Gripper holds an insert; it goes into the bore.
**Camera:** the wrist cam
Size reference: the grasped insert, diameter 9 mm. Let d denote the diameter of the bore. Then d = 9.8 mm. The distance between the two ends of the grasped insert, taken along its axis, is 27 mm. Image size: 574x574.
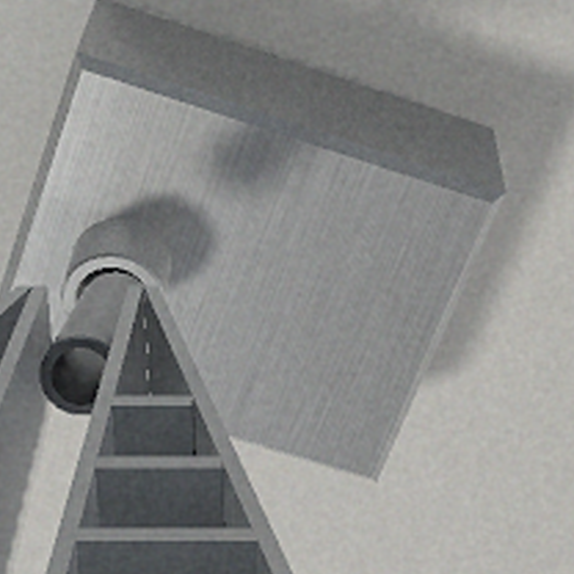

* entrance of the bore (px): (112,299)
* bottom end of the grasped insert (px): (116,307)
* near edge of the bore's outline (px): (120,268)
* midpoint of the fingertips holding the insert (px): (91,340)
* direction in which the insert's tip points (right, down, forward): [0.01, -0.16, 0.99]
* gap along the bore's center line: 12.3 mm
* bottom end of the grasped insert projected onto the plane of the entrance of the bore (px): (127,259)
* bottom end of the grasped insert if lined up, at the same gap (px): (100,349)

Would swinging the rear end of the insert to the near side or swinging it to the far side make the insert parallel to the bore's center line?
far side

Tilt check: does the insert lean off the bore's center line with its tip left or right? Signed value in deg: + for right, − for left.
+4

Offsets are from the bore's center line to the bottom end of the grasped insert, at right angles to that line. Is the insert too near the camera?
Yes

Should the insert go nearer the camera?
No
